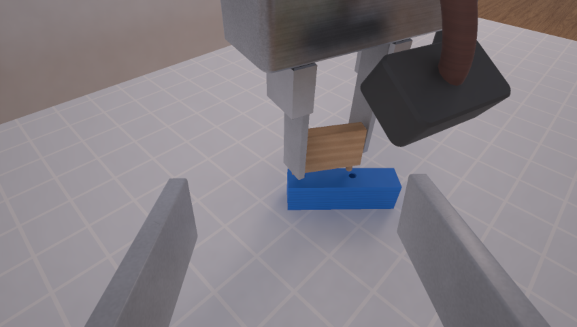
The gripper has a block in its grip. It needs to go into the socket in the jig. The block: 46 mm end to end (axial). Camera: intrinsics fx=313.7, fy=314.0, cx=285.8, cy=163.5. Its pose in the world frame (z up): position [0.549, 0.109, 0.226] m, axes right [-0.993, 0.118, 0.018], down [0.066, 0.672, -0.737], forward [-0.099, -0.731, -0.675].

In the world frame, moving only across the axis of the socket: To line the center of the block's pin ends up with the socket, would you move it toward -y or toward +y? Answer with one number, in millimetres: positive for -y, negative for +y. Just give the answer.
-0.2
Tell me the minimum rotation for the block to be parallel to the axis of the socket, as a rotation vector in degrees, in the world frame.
[-2, -1, 0]
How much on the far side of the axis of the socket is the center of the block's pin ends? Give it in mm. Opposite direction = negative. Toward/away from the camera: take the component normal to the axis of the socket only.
-0.6
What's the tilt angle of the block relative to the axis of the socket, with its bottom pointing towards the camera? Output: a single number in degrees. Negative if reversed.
+1
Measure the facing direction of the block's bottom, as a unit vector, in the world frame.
[-0.03, 0.03, -1.00]
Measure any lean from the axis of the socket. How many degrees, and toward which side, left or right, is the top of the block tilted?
2 degrees, left
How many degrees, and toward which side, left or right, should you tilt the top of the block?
2 degrees, right
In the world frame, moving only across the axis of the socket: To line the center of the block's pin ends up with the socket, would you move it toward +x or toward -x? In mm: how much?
-x, 2.7 mm
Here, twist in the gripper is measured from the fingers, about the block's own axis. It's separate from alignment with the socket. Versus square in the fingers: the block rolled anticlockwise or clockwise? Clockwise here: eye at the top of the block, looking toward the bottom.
clockwise
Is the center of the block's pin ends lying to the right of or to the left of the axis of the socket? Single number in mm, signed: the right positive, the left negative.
-2.7
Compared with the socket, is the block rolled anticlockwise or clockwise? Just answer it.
anticlockwise
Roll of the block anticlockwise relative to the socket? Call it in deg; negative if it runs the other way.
+10
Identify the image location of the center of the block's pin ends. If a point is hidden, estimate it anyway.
(324, 173)
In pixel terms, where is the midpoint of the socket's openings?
(326, 175)
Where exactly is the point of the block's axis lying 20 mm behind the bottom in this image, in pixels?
(325, 155)
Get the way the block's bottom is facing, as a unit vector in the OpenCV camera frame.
[0.01, 0.75, 0.66]
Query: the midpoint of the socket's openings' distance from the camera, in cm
28.3 cm
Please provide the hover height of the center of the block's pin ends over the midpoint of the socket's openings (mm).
2.9 mm
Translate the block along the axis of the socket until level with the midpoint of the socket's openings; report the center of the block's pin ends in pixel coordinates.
(323, 175)
